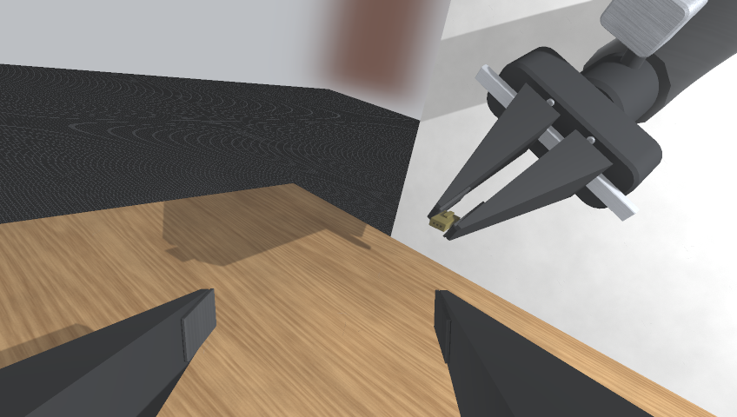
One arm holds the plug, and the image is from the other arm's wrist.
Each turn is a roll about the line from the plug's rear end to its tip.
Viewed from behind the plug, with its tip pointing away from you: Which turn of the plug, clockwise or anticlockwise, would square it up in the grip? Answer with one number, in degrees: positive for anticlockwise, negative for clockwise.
+24
